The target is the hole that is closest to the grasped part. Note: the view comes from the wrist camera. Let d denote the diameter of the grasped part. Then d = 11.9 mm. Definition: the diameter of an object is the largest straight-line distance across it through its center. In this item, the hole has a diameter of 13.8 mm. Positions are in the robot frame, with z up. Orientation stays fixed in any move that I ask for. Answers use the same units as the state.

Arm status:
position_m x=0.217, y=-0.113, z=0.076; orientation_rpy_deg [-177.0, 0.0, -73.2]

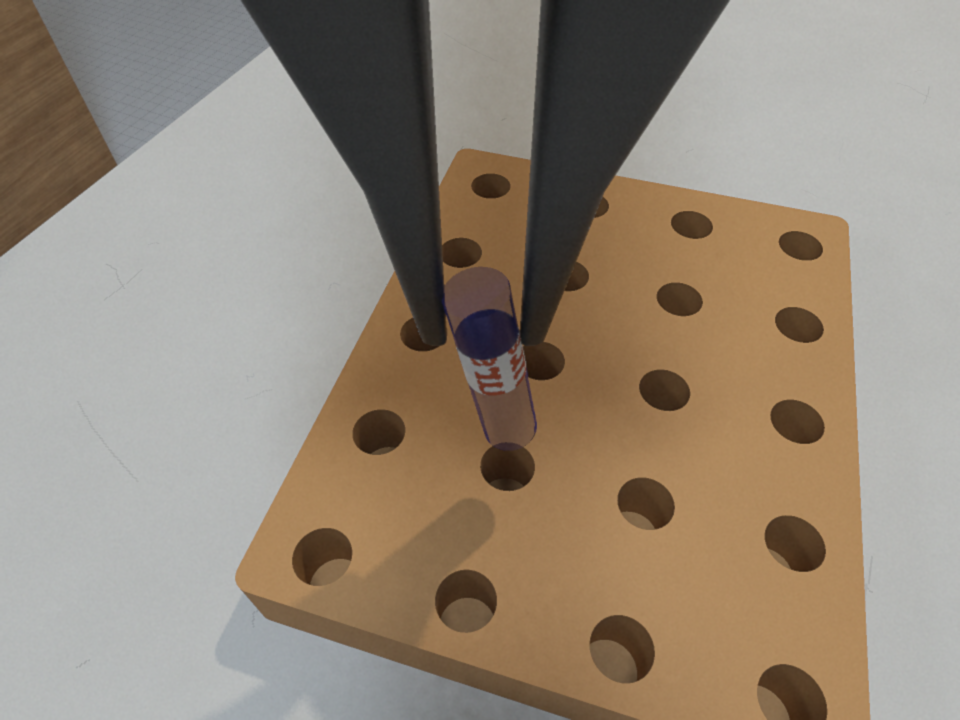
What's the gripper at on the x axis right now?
0.217 m
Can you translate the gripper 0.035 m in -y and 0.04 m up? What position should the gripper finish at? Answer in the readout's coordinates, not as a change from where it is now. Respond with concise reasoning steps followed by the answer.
Now at x=0.217, y=-0.113, z=0.076
Move by x=0.000, y=-0.035, z=0.040
x: 0.217 + 0.000 = 0.217
y: -0.113 - 0.035 = -0.148
z: 0.076 + 0.040 = 0.116
Answer: x=0.217, y=-0.148, z=0.116
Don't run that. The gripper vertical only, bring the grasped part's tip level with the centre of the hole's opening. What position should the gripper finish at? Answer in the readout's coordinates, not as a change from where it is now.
x=0.217, y=-0.113, z=0.053
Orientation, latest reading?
[-177.0, 0.0, -73.2]
